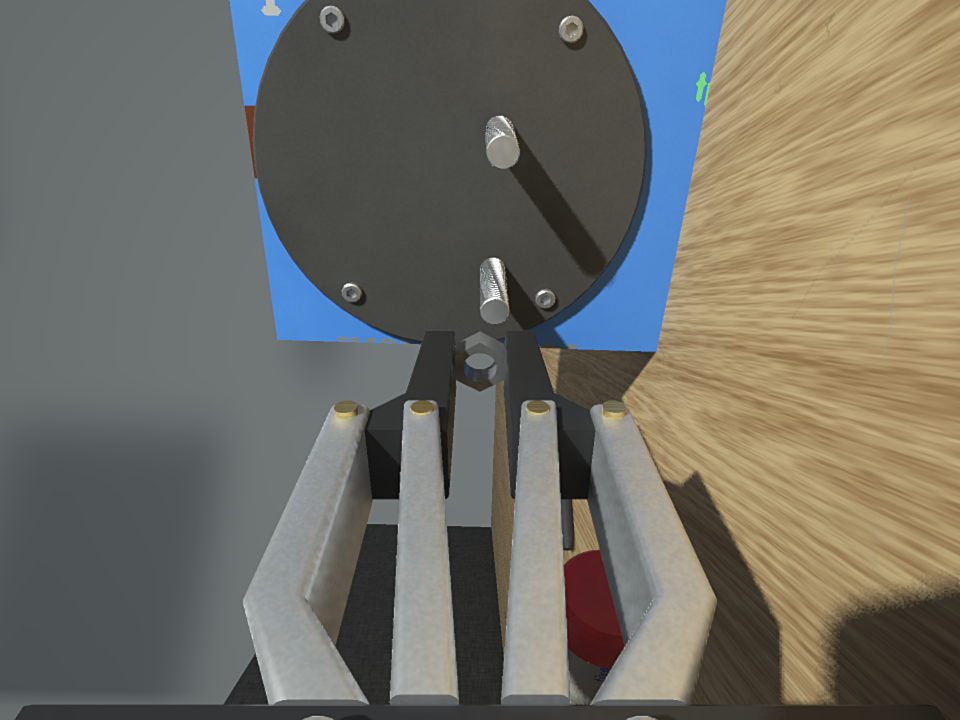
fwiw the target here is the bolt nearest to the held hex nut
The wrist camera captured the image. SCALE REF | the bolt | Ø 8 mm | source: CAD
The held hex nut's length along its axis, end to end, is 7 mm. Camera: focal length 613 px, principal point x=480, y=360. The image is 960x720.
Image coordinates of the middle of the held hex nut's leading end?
x=479, y=355
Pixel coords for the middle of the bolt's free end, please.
x=494, y=311
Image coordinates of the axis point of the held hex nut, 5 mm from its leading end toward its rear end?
x=479, y=364
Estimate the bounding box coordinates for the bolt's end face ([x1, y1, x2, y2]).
[480, 298, 509, 324]
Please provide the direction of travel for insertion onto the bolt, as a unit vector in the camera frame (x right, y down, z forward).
[0.00, -0.49, 0.87]
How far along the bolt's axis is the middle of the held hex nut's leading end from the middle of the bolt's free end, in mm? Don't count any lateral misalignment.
2 mm
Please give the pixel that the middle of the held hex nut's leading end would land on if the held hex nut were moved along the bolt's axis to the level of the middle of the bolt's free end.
x=479, y=351
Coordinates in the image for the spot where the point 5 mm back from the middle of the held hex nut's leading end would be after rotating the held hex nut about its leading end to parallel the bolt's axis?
x=479, y=364
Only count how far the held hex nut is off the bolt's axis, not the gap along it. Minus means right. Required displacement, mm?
-4 mm
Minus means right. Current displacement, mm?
4 mm
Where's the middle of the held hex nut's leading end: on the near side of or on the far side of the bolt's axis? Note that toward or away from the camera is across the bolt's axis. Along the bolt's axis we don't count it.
far side
